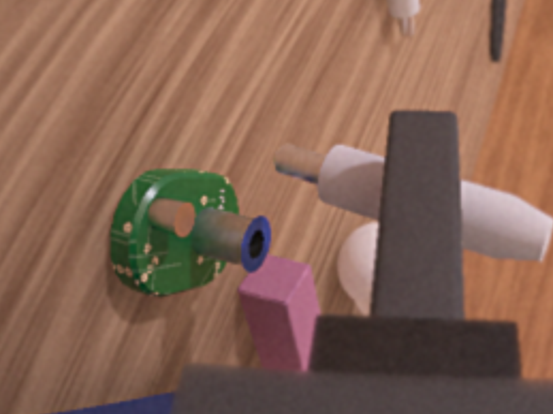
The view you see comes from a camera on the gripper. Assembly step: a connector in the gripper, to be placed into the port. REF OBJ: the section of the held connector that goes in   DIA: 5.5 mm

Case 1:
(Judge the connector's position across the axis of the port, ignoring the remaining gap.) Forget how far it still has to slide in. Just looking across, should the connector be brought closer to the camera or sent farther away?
farther away
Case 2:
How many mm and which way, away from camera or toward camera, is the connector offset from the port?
6 mm toward the camera.
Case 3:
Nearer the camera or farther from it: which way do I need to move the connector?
Farther from it.
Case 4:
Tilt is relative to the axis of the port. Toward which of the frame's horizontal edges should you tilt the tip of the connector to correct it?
Toward the bottom edge
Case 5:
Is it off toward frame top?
Yes
